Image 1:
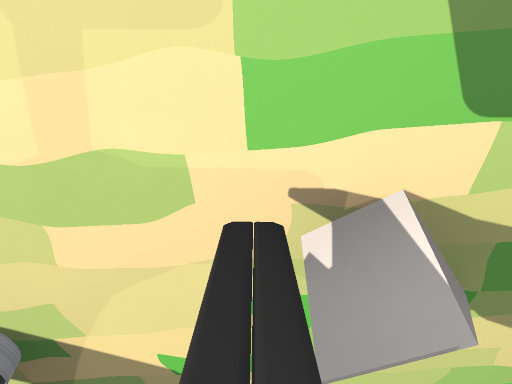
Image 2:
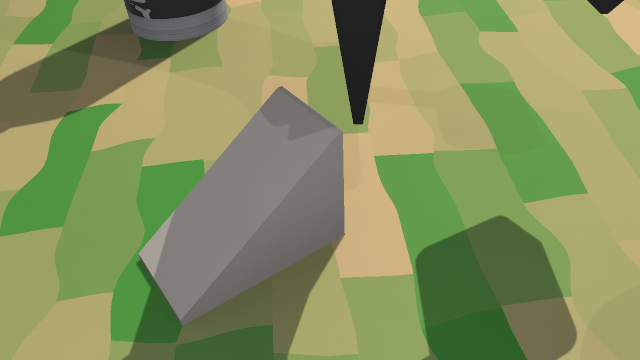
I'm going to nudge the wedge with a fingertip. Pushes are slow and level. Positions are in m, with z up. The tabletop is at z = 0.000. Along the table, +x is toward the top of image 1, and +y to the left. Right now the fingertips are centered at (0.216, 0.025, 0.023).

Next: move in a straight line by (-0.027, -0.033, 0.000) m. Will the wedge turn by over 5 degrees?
No.
